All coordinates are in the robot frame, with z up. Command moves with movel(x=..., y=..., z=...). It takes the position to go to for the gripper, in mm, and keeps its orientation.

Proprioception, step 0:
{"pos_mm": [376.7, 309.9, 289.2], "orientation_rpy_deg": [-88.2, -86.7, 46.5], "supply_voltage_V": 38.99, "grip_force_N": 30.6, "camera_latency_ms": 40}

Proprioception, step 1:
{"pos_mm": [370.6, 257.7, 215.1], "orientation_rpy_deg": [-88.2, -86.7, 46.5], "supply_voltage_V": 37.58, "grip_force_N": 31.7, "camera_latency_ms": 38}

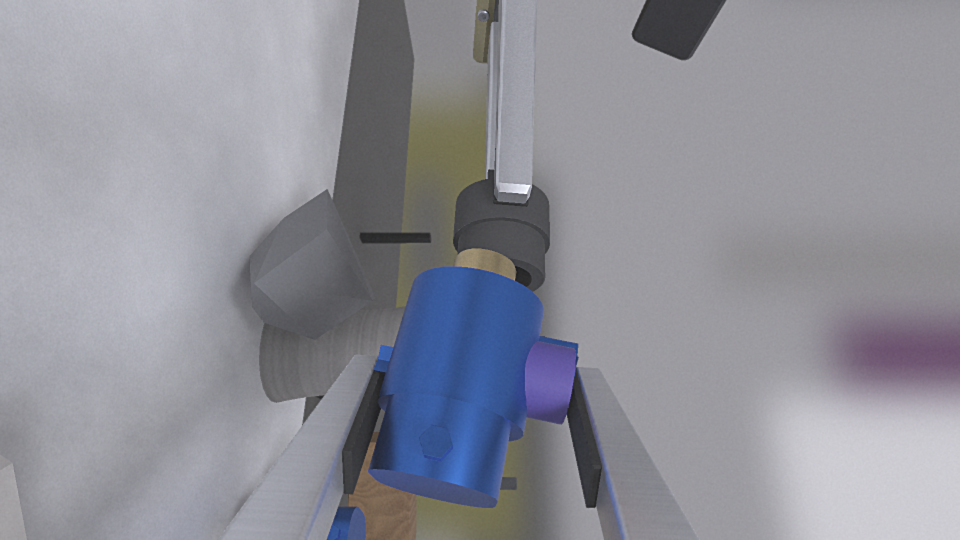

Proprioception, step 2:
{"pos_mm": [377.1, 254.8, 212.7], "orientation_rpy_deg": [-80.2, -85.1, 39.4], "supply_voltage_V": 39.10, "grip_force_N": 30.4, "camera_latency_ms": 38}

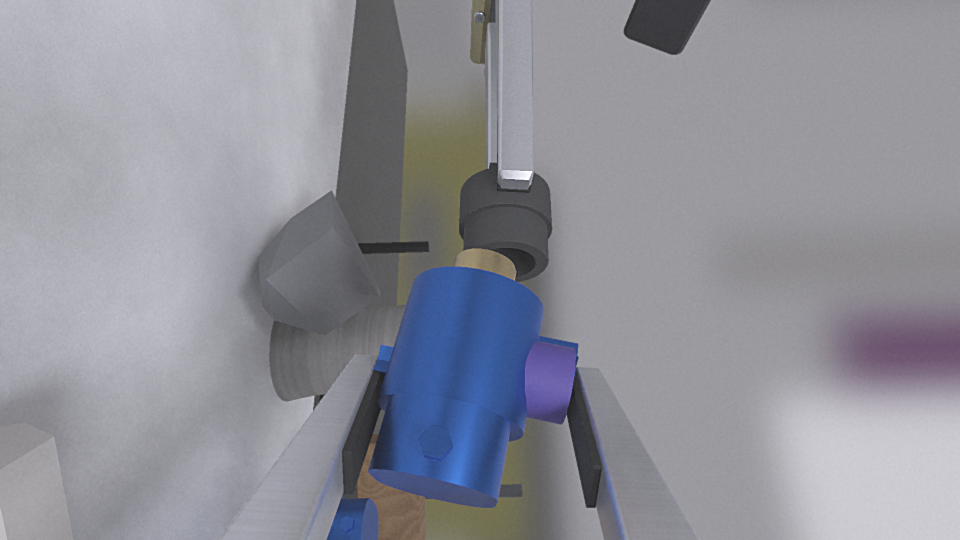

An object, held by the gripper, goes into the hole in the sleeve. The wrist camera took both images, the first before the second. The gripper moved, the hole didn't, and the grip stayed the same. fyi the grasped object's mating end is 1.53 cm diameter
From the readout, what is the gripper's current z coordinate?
212.7
